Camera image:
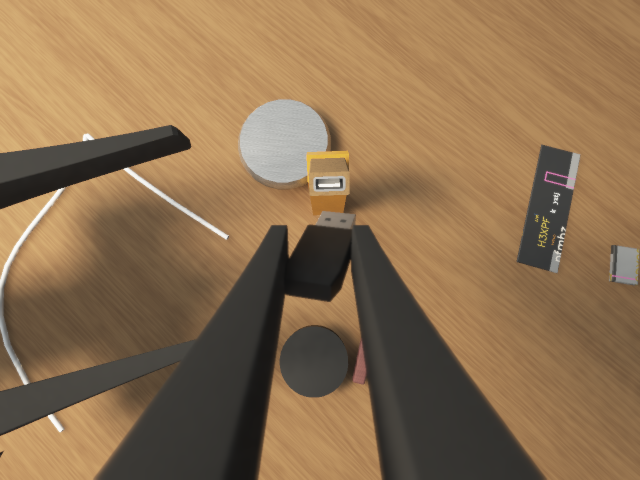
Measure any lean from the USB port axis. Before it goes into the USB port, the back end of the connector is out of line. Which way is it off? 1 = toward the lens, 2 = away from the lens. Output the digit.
2

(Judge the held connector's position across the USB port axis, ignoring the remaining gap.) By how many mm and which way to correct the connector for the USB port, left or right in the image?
2 mm left

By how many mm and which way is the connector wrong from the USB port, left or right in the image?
2 mm right

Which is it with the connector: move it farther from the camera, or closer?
Move it closer to the camera, 2 mm.

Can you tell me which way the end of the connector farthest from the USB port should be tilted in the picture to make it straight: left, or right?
Right
